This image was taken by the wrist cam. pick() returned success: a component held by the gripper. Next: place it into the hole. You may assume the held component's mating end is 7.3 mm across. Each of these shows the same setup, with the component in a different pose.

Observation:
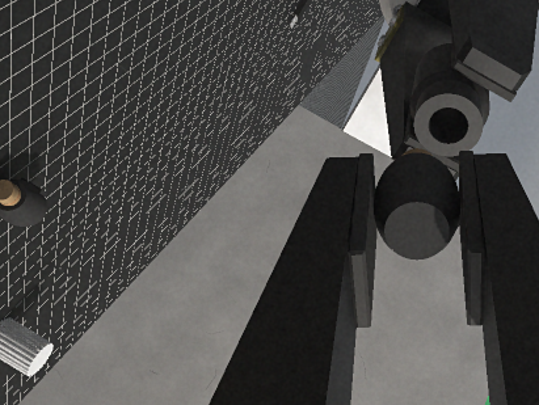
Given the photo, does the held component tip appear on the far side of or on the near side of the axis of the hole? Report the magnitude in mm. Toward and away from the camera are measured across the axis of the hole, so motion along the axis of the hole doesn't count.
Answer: 1.3 mm to the far side
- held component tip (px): [417, 165]
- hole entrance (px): [448, 125]

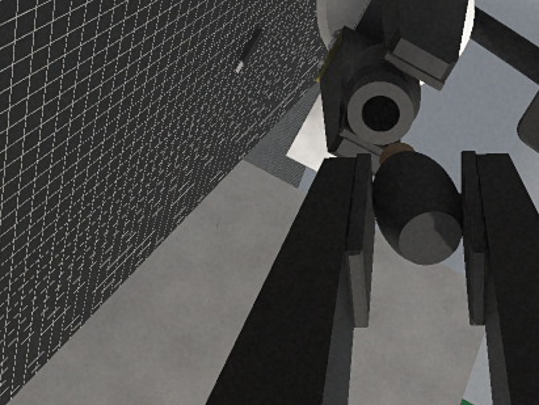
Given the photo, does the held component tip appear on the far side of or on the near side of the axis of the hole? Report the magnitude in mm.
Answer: 0.7 mm to the far side
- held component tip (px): [397, 158]
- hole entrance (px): [380, 113]

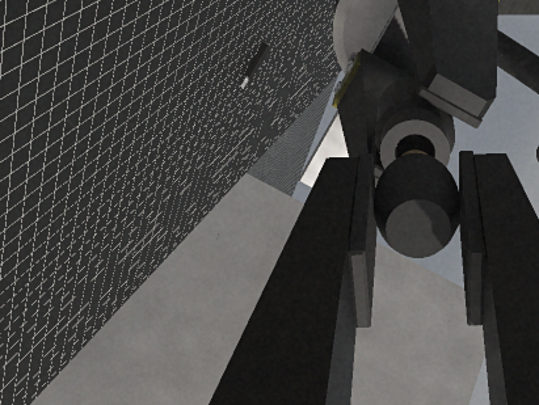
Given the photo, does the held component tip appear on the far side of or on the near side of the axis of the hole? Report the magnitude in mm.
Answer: 1.5 mm to the near side
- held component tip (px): [414, 167]
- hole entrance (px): [415, 153]

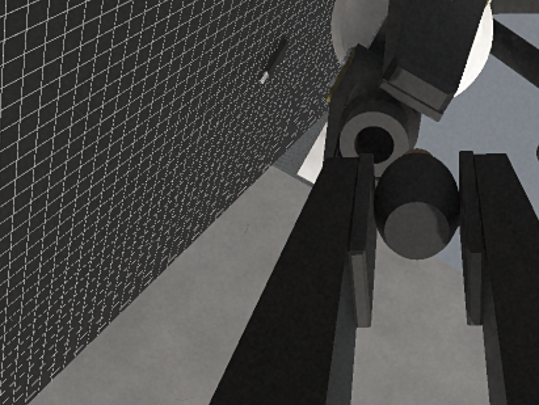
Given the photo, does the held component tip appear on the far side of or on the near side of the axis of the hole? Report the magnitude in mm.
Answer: 2.6 mm to the near side
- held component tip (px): [417, 165]
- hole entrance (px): [374, 145]

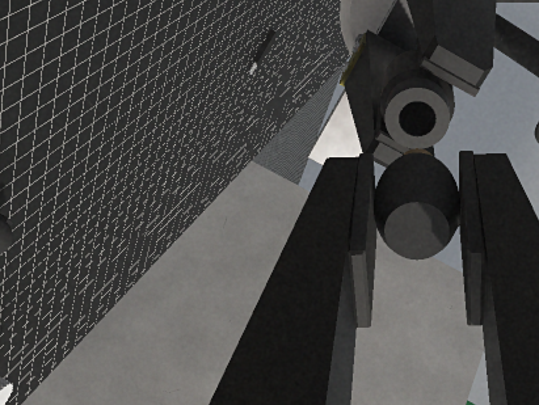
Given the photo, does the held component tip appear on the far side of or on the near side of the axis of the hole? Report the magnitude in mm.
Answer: 0.0 mm
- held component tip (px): [417, 165]
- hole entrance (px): [417, 118]

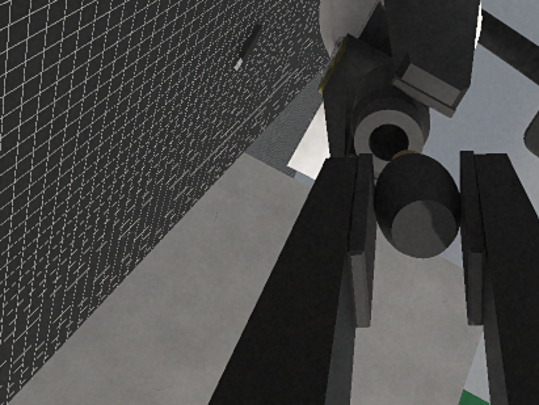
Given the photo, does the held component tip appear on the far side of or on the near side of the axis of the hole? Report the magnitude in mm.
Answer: 0.6 mm to the near side
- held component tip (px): [407, 166]
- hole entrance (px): [388, 142]
